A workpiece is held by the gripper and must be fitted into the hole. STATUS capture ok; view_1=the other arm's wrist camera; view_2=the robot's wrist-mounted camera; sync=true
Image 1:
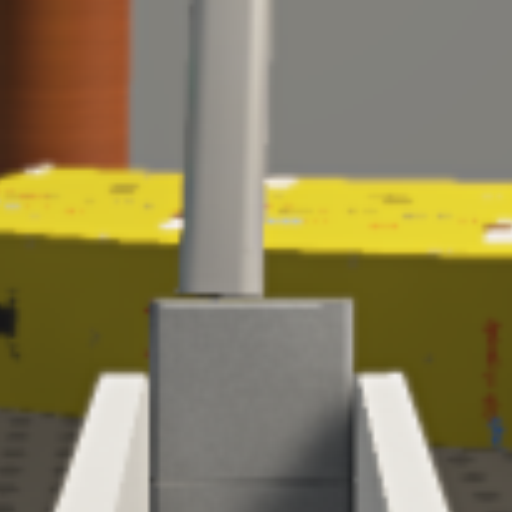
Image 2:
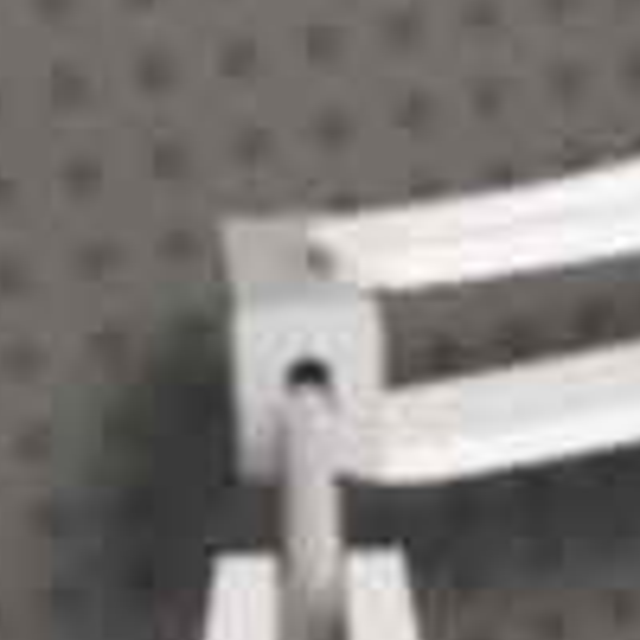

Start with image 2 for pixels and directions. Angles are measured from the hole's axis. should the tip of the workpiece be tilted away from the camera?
no

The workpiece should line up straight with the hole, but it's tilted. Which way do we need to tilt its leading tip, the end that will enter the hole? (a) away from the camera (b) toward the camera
b

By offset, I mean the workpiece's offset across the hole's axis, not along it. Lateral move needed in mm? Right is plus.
1 mm

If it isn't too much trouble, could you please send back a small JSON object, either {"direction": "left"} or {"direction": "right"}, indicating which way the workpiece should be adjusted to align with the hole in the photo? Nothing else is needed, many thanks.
{"direction": "right"}

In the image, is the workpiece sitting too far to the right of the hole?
No

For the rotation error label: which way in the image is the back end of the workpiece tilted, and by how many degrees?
Left, 4°

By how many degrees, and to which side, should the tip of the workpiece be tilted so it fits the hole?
4° to the left

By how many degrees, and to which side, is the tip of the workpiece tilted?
4° to the right

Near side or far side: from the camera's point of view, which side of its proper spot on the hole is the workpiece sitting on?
Far side

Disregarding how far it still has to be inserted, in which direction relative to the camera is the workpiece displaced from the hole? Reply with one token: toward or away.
away
